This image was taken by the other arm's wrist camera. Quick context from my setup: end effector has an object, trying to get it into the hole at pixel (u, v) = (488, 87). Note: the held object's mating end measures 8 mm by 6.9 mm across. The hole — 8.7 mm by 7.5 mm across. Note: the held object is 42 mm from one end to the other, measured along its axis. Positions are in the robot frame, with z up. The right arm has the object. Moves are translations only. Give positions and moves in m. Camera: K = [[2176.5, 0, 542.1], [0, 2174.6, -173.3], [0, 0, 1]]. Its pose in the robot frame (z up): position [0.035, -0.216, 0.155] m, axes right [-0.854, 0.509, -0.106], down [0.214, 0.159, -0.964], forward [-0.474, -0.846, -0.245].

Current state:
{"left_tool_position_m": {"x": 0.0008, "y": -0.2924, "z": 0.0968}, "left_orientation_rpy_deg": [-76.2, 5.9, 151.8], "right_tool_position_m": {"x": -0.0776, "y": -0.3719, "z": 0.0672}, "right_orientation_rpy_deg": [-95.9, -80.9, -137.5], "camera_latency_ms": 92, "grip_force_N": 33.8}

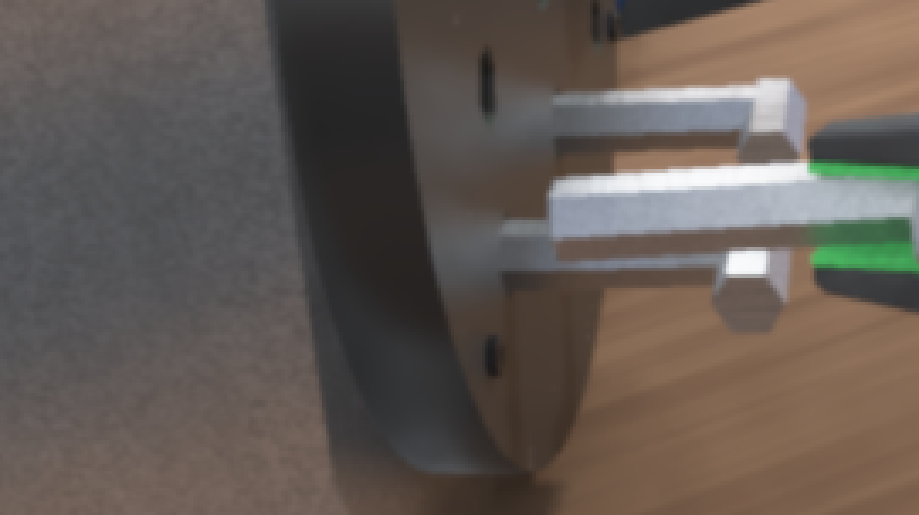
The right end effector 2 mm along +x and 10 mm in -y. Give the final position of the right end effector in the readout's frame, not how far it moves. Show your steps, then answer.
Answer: Now at {"x": -0.0776, "y": -0.3719, "z": 0.0672}
Move by {"x": 0.0020, "y": -0.0100, "z": 0.0000}
x: -0.0776 + 0.0020 = -0.0756
y: -0.3719 - 0.0100 = -0.3819
z: 0.0672 + 0.0000 = 0.0672
Answer: {"x": -0.0756, "y": -0.3819, "z": 0.0672}

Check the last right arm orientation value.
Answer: [-95.9, -80.9, -137.5]
